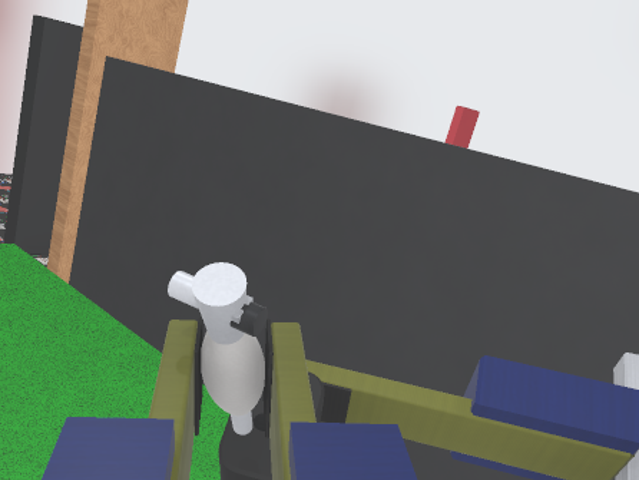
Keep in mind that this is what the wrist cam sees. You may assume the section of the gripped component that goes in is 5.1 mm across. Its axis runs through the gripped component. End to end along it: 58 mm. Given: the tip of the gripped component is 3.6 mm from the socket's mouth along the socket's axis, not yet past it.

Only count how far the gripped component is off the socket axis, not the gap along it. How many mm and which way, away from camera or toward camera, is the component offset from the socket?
3.2 mm toward the camera.
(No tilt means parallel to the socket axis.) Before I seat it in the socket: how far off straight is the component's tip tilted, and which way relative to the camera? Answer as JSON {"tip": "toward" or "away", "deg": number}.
{"tip": "away", "deg": 2}
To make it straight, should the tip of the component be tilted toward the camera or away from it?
The tip should be tilted 2° toward the camera.
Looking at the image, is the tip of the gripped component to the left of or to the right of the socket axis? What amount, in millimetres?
5.2 mm left
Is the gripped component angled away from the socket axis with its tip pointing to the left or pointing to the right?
Right
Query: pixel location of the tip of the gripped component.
(243, 426)
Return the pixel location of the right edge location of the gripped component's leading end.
(253, 425)
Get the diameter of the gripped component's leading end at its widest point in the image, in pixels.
20
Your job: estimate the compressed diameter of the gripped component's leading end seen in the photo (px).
18
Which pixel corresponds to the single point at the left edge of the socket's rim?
(253, 421)
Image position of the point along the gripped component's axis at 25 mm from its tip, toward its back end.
(234, 375)
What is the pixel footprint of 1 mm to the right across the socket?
3.9
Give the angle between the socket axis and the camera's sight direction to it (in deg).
29
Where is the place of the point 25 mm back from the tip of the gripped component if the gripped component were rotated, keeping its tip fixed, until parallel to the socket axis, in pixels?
(241, 371)
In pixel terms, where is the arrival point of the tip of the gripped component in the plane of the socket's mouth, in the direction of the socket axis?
(243, 433)
